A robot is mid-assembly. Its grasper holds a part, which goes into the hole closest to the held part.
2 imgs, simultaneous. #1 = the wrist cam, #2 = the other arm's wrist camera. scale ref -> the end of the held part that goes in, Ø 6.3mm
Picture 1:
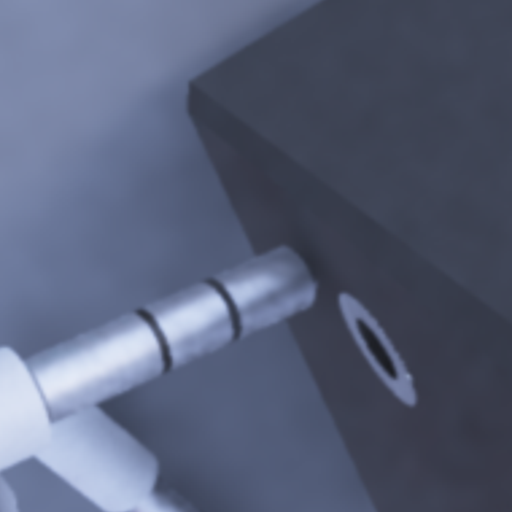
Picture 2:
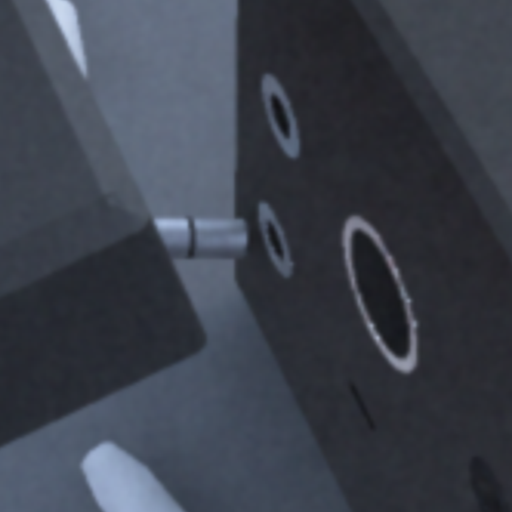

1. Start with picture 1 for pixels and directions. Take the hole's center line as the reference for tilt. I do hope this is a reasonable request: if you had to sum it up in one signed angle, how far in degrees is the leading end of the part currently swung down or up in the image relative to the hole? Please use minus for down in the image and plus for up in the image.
-5°
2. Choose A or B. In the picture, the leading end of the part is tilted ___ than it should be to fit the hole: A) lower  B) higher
A
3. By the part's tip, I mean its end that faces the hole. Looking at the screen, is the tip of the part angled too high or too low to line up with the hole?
Too low
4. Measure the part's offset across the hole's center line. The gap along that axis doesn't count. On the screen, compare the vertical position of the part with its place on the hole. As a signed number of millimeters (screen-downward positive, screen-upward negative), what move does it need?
+9.6 mm
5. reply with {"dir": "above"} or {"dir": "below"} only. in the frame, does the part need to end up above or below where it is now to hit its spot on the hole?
{"dir": "below"}
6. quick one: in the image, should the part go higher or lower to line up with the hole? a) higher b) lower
b
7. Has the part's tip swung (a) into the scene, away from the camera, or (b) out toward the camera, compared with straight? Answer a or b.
a
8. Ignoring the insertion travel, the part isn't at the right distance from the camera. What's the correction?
Bring it closer to the camera.
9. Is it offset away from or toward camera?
Away
